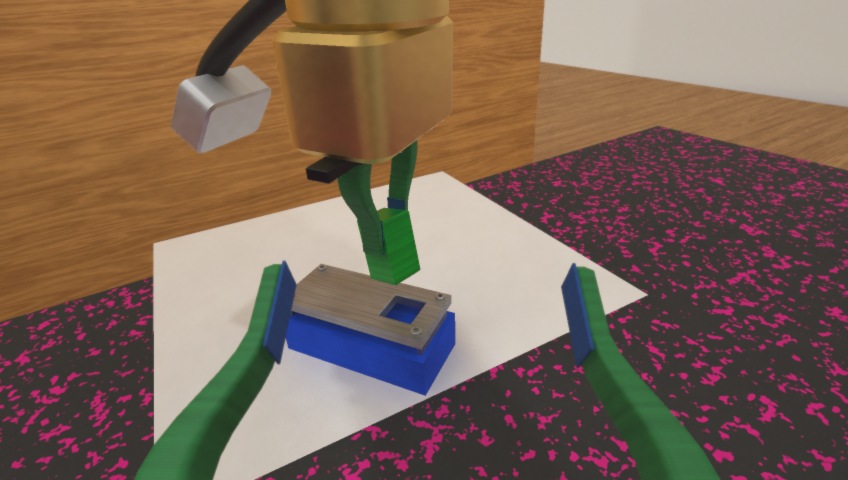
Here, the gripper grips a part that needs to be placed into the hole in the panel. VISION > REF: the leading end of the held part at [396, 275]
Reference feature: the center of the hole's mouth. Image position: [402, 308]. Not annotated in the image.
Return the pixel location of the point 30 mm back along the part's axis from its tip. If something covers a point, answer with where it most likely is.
[385, 228]

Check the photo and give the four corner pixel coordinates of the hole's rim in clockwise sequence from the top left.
[395, 294], [426, 302], [410, 323], [378, 314]

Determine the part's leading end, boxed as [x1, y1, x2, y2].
[373, 266, 418, 285]

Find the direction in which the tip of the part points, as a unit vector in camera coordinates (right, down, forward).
[0.18, 0.92, 0.35]

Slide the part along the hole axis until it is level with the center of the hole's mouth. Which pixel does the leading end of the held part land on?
[399, 310]

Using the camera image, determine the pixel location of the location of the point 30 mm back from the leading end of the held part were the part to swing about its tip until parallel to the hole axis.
[391, 231]

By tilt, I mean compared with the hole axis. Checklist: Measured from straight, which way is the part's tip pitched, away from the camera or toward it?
The tip is pitched 10° toward the camera.

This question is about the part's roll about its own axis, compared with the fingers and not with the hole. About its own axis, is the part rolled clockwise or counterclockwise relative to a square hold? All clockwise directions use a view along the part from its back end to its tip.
Clockwise

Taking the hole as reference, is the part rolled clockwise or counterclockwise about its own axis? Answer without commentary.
Clockwise

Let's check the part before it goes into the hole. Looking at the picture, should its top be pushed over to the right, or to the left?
Right

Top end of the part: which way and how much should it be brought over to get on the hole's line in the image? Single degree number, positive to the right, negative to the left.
6°

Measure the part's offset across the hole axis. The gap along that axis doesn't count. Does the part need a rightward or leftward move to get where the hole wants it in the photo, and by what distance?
Rightward, 2.2 mm

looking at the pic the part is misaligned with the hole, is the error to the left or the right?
to the left

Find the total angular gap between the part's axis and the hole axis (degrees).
12°
